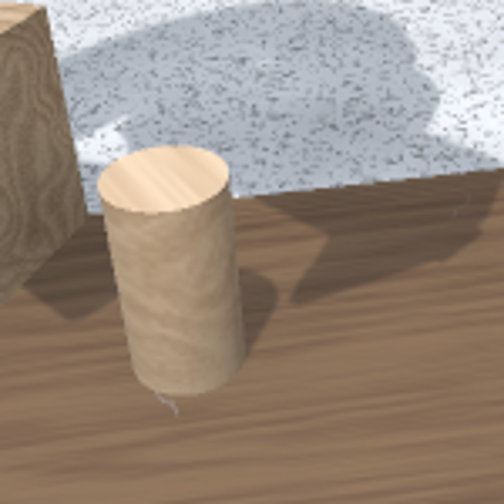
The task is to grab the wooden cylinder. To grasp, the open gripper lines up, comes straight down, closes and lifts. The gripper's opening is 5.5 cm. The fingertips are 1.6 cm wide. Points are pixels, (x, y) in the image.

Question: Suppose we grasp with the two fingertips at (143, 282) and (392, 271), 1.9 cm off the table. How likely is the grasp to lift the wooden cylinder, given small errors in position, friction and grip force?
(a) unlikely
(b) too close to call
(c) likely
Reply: a
